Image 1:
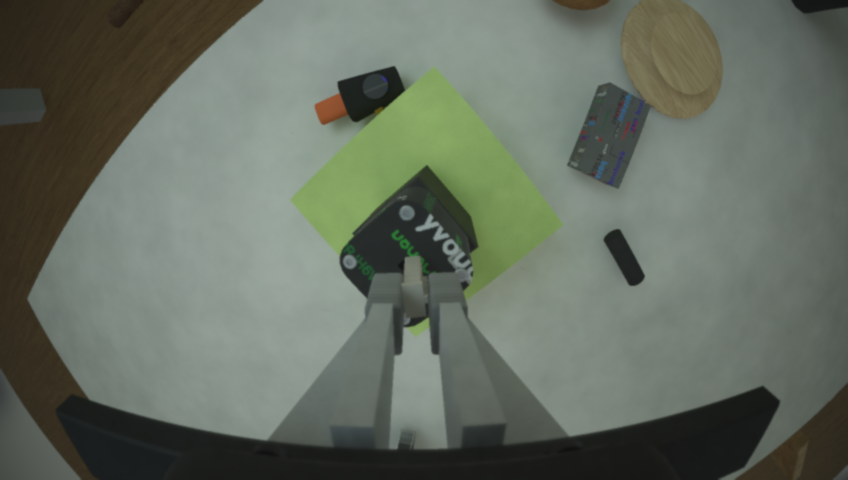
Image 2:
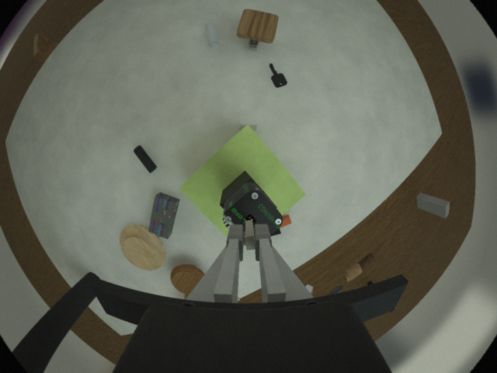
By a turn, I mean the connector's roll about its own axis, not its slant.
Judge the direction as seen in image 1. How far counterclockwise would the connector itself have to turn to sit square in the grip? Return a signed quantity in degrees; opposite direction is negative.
-7
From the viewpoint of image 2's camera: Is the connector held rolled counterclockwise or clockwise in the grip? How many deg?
Counterclockwise, 7 degrees
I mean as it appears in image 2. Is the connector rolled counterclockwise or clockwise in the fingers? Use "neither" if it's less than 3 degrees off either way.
Counterclockwise
